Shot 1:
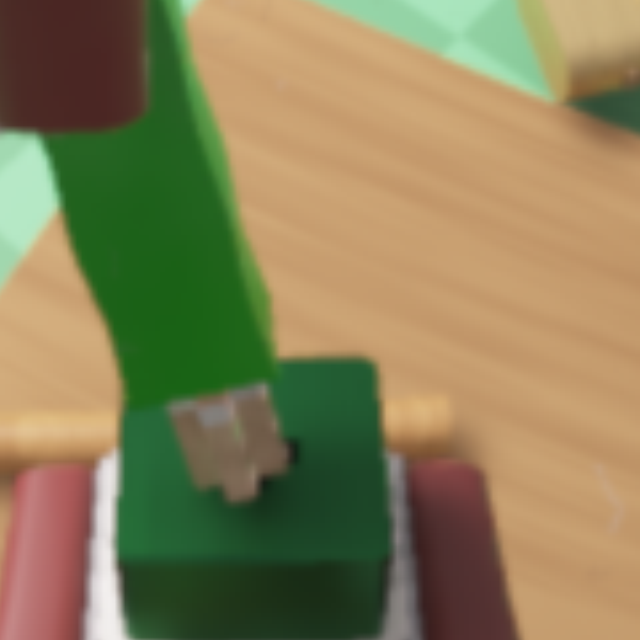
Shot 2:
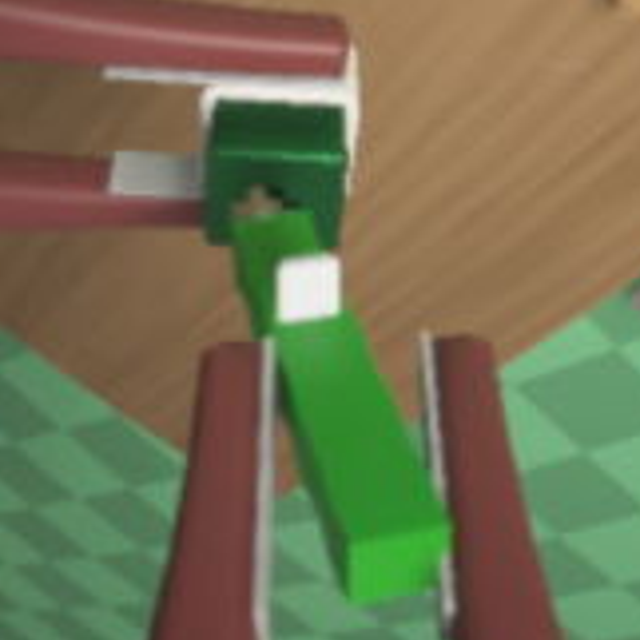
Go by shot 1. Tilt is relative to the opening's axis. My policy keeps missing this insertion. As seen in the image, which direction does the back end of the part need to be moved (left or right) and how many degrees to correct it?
Right, 14 degrees

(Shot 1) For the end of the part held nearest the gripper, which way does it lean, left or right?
left

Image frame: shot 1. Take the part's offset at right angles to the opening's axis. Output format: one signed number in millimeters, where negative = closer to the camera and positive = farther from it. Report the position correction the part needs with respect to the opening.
2.6

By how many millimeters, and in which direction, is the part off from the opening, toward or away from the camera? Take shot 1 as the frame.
2.6 mm toward the camera

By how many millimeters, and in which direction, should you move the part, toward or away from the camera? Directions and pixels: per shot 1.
2.6 mm away from the camera

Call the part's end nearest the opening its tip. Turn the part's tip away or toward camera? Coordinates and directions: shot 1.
away

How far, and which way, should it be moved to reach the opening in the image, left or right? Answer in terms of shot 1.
0.7 mm right
